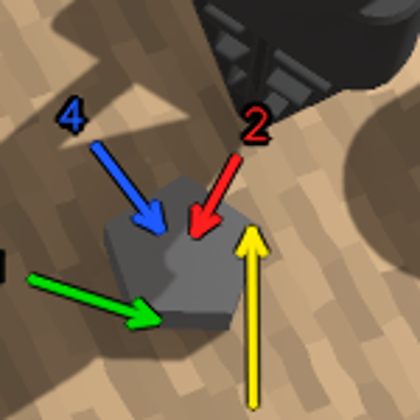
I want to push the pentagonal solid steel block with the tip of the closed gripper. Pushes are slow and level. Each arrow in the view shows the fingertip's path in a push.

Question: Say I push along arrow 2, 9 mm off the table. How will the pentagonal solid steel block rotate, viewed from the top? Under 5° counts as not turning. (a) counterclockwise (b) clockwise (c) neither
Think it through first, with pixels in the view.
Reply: The push goes from (236, 158) to (195, 233).
In the view, it goes mostly down.
The center of mass is at (182, 258).
The push's line passes through the center of mass.
Pushing down, through the center of mass, slides it with almost no turn.
Answer: c
